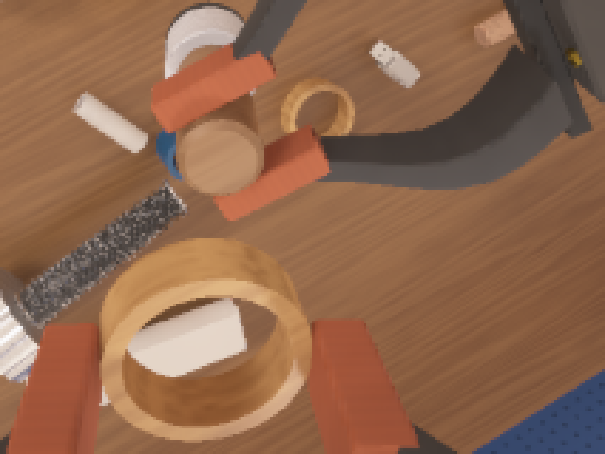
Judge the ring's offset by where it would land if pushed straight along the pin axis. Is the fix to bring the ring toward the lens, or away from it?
Away from the lens, 5.1 mm.
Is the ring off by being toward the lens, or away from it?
Toward the lens, 5.1 mm.
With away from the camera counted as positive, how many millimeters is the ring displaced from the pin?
-5.1 mm
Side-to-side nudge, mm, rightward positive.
6.9 mm
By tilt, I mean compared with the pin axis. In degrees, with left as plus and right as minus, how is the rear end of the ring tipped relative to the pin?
-6°
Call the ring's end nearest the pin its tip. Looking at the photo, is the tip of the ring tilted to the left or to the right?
To the left.
